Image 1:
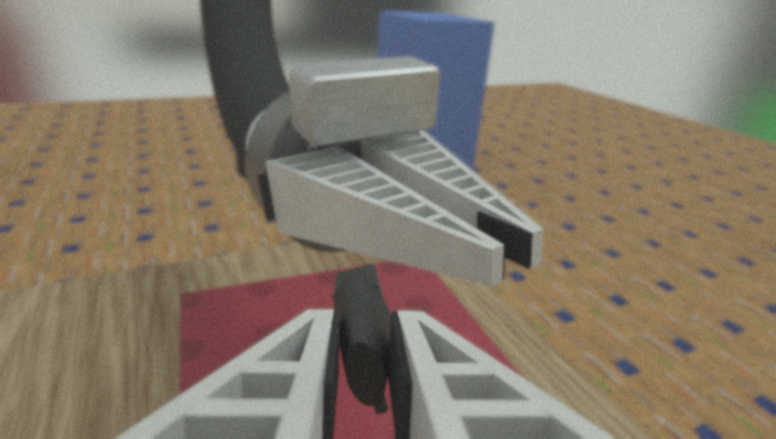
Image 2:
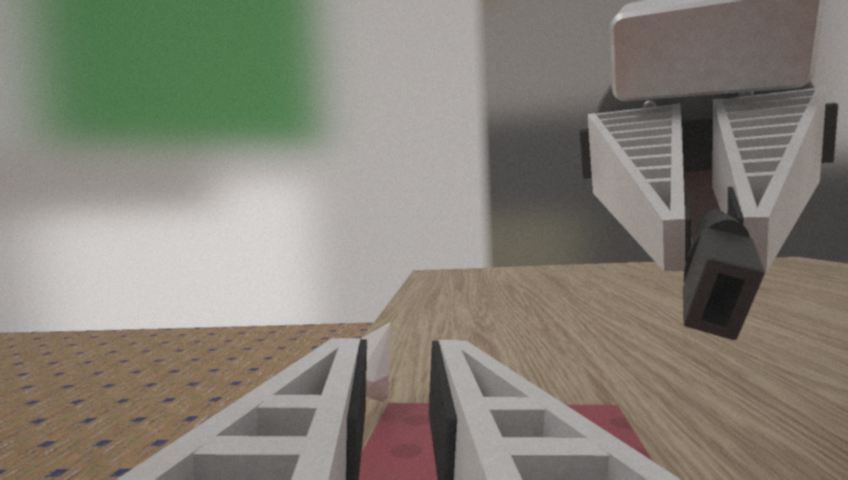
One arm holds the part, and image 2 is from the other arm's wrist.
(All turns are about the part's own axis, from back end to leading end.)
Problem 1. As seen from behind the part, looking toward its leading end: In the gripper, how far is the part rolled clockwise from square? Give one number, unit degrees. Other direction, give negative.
-16.3
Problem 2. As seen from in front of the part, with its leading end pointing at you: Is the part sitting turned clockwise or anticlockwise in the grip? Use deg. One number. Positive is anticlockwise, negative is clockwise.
-16.3
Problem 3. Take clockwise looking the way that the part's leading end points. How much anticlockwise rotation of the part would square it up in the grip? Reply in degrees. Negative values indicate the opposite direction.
-16.3
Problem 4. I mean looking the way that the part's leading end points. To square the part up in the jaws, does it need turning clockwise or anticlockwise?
Clockwise
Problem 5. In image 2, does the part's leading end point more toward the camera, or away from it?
Toward
